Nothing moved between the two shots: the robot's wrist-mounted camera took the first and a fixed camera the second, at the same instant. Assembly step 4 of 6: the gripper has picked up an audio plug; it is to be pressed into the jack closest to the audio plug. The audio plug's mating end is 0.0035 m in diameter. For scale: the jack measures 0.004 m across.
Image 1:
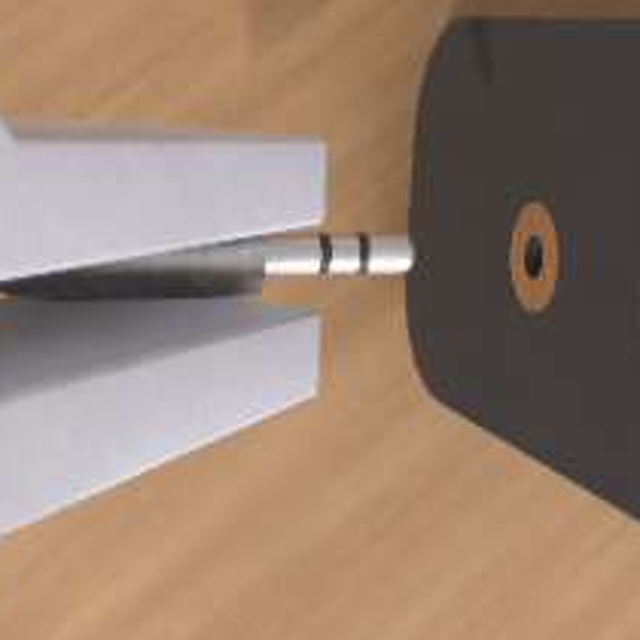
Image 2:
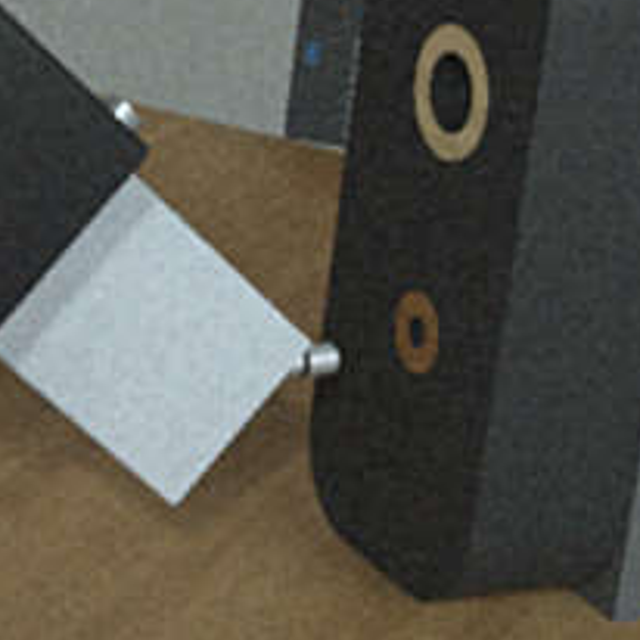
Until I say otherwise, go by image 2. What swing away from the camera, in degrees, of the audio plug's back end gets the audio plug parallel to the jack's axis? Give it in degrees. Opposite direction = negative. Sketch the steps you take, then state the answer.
If it were straight, the audio plug would be seen about 60° from end-on
It's seen about 59° from end-on
Its back end leans 60 - 59 = 1° towards the camera, so its tip points away from the camera
=> 1
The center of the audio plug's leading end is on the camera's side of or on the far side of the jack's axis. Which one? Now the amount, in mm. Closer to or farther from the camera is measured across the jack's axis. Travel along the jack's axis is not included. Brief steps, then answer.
Image 2: tip at x=333, y=357, jack at x=416, y=331
Image 1: tip at x=409, y=251, jack at x=533, y=257
Let g be the gap along the axis, d the offset away from image 2's camera, and s the offset downward in image 2
s ≈ 2.3 mm
In image 2 it looks 9.9 mm out along the axis: 0.86 g + 0.52 d = 9.9
In image 1 it looks -0.3 mm across the axis (down is positive): -0.96 d + 0.27 s = -0.3
Solving: g = 10.9 mm, d = 1.0 mm
=> far side, 1.0 mm
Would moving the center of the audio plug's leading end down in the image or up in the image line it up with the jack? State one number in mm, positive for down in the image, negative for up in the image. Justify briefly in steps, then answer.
Tip at x=333, y=357, jack at x=416, y=331
Gap along the axis ≈ 11.1 mm
Pushed straight in, it lands at x=414, y=351
Its miss has a component of 19.1 px down in the image
Scale that way ≈ 8.42 px/mm
Offset = 19.1 / 8.42 = 2.3 mm
=> -2.3
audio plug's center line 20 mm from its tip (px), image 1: x=186, y=255
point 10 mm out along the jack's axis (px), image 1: x=431, y=255
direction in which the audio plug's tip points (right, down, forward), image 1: [0.93, 0.03, 0.36]
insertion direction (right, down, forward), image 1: [0.92, 0.07, 0.38]
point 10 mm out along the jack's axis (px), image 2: x=344, y=337
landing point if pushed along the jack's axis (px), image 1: x=522, y=253
